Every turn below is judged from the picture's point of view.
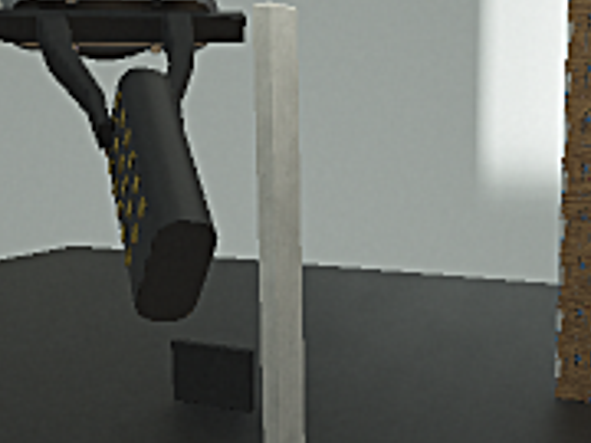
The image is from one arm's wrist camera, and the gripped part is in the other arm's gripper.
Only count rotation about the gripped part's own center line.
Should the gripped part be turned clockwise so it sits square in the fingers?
No
